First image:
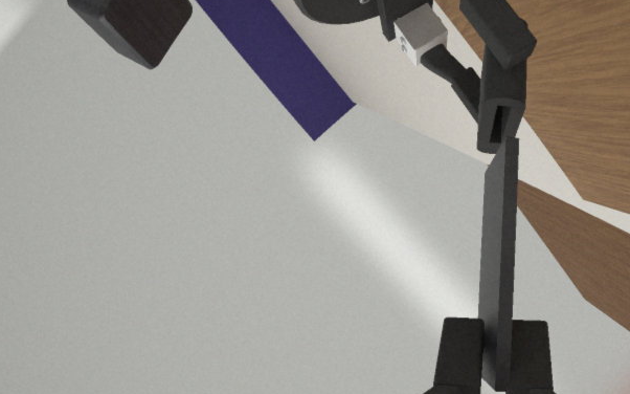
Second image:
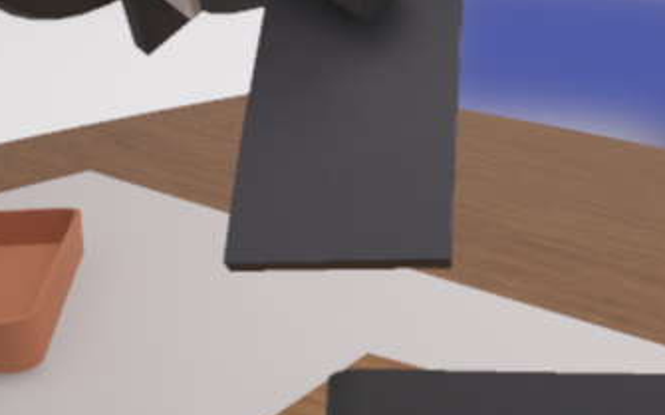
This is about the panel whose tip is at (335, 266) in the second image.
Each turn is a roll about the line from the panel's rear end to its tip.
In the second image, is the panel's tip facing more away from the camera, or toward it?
toward
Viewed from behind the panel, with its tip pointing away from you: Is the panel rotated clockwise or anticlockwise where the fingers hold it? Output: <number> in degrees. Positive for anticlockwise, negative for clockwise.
-10
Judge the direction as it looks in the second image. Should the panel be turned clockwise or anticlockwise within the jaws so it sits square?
clockwise
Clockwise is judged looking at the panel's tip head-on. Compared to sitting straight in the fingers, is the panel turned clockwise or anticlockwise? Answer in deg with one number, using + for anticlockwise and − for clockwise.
+10
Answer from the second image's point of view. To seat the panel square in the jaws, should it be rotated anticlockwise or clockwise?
clockwise
